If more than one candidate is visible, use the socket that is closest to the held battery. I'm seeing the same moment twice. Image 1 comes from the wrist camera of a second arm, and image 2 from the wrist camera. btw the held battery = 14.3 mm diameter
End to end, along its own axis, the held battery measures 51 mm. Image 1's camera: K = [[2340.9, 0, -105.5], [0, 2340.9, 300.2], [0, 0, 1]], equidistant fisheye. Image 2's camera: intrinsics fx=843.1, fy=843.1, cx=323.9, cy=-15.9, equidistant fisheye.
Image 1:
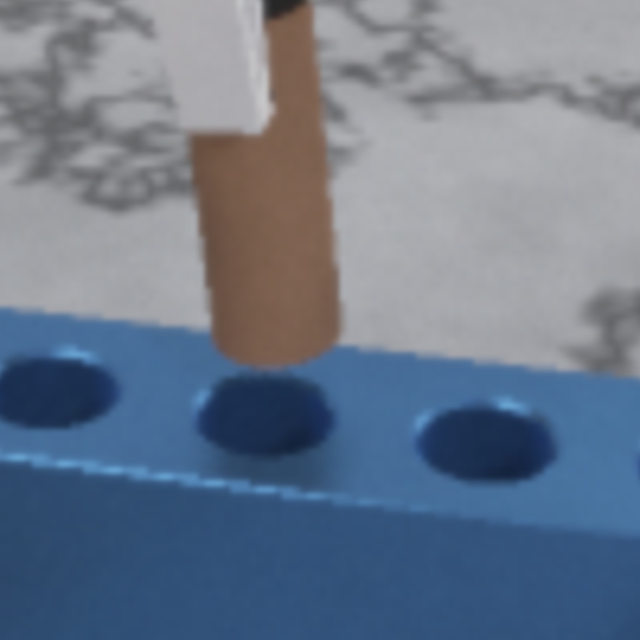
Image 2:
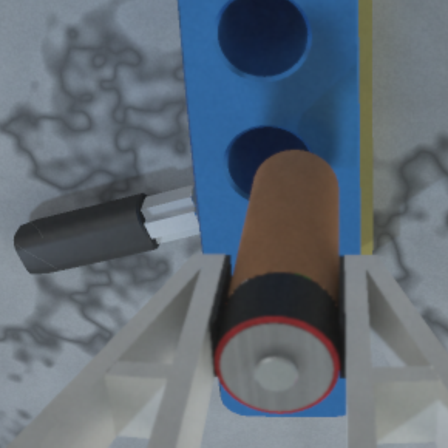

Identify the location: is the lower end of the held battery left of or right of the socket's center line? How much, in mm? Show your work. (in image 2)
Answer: Tip at [295, 188], socket at [269, 166]
Gap along the axis ≈ 7.0 mm
Pushed straight in, it lands at [297, 168]
Its miss has a component of 28.3 px right
Scale that way ≈ 5.75 px/mm
Offset = 28.3 / 5.75 = 4.9 mm
=> right, 4.9 mm
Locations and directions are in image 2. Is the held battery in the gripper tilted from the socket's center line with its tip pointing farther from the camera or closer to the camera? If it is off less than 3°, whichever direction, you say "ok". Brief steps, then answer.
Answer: Tip at [295, 188]
50 mm back along its center line: [276, 369]
If it were straight, that would be at [276, 401]
The difference has a component of 30.7 px closer to the camera
At about 6.01 px/mm, that's 30.7 / 6.01 = 5.1 mm
Its back end leans asin(5.1 / 50) = 6° that way, so its tip points farther from the camera
=> farther
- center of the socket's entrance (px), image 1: [265, 413]
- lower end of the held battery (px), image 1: [277, 335]
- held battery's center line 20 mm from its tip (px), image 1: [260, 171]
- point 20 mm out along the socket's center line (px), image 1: [266, 254]
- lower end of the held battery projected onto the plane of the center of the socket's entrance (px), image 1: [277, 389]
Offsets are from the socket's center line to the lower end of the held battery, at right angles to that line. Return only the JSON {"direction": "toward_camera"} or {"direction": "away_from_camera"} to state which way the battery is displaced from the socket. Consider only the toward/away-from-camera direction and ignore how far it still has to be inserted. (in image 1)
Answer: {"direction": "away_from_camera"}
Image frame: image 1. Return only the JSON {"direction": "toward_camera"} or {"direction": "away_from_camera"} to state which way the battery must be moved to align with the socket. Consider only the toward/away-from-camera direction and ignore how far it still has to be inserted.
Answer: {"direction": "toward_camera"}
